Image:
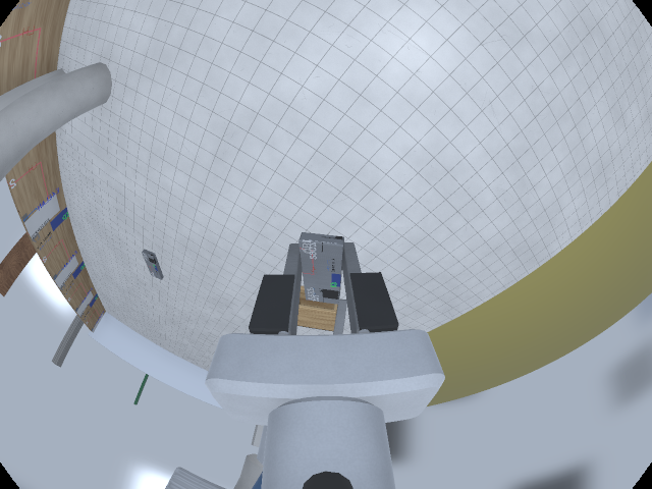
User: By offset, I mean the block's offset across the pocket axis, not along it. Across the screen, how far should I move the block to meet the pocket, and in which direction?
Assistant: 7.5 mm to the left

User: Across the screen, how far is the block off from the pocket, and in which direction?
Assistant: 7.5 mm to the right

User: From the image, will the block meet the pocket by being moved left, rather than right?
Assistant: Yes

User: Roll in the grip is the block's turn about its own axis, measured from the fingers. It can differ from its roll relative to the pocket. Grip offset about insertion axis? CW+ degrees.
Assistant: +11°

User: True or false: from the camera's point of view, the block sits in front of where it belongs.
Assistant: True
